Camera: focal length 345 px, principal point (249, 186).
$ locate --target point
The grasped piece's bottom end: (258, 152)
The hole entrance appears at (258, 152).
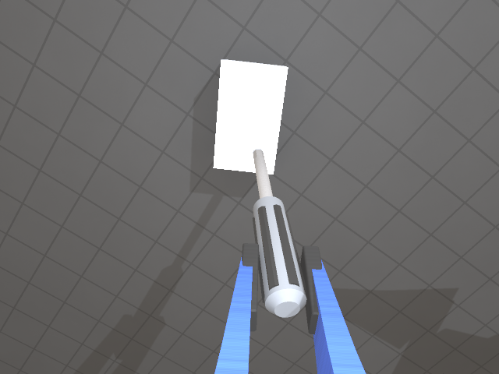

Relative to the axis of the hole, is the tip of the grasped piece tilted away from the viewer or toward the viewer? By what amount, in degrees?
14 deg toward
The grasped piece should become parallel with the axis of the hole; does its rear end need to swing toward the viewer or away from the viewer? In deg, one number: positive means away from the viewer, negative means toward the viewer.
-14
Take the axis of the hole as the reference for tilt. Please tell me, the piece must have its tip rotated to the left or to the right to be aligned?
To the right.
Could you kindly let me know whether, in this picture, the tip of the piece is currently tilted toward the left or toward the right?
The tip is tilted toward the left.
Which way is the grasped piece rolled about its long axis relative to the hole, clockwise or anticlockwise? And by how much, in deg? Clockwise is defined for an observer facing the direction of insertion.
4 deg anticlockwise
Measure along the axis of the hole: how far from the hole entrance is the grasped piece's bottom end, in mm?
0.9 mm
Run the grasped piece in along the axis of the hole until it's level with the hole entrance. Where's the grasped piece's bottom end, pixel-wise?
(258, 152)
